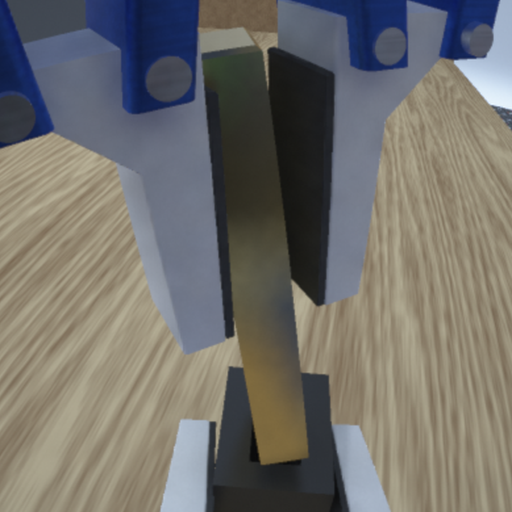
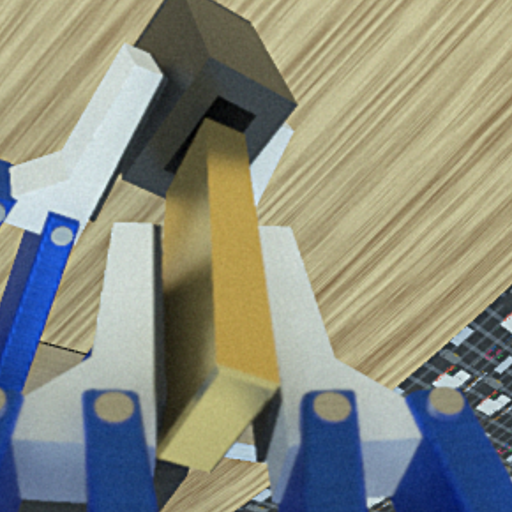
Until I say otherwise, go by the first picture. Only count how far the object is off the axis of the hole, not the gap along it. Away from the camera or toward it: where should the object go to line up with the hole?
Away from it
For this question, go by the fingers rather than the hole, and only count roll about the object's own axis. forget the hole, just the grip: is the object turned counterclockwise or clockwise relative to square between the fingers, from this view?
clockwise
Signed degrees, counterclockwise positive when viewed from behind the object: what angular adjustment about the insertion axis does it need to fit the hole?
-9
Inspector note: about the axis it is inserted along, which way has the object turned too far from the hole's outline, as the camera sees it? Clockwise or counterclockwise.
counterclockwise
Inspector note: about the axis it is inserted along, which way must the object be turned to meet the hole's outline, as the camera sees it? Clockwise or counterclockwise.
clockwise
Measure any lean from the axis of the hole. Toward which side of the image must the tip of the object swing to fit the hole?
Left
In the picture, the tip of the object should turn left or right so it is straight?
left
